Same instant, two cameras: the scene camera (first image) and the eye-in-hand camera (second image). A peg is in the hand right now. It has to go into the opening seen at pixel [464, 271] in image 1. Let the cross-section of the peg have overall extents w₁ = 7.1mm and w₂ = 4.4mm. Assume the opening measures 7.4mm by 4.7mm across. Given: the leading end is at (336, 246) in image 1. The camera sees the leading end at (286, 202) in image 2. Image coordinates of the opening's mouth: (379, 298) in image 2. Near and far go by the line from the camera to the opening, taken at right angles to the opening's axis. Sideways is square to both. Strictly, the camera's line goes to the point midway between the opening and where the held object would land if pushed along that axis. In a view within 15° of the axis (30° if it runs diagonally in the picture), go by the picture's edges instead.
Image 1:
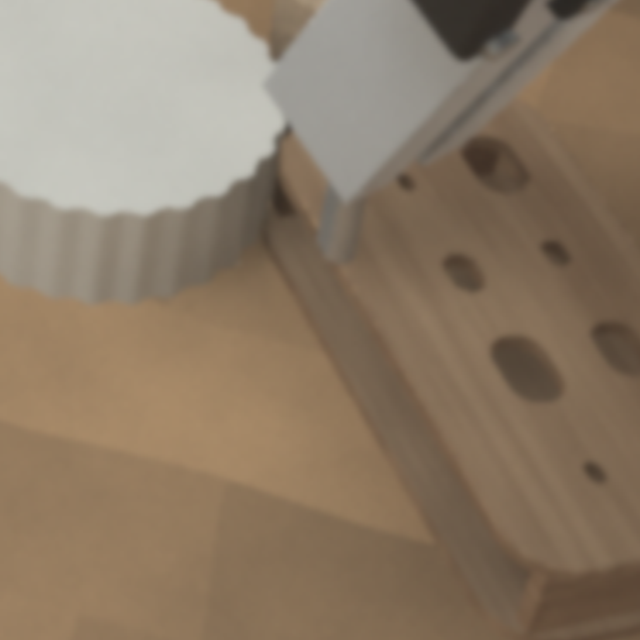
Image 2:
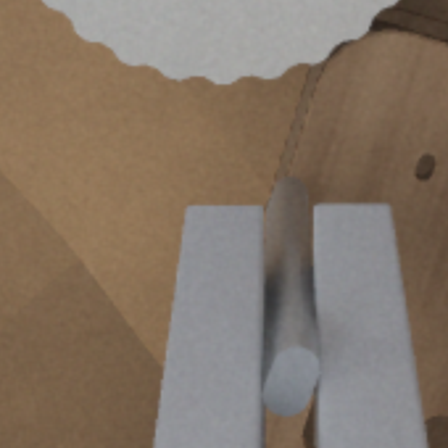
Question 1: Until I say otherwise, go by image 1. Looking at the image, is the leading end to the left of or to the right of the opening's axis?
Left

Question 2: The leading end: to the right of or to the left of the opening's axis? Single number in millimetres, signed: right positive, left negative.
-18.2

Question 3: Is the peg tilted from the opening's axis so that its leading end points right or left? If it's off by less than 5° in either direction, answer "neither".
neither

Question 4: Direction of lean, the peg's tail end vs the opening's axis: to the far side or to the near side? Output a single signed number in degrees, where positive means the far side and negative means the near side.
+0.5

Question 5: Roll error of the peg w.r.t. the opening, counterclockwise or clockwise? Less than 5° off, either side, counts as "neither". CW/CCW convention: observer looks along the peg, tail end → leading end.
neither

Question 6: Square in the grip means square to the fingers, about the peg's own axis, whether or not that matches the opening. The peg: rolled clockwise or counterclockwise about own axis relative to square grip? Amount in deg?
20.2° clockwise
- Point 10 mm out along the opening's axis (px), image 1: (477, 224)
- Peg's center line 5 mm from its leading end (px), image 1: (340, 222)
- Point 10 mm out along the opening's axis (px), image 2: (385, 328)
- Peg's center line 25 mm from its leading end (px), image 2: (288, 269)
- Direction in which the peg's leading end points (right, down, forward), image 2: [-0.01, -0.26, 0.96]
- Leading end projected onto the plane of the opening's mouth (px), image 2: (286, 201)
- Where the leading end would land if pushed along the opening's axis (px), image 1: (335, 247)
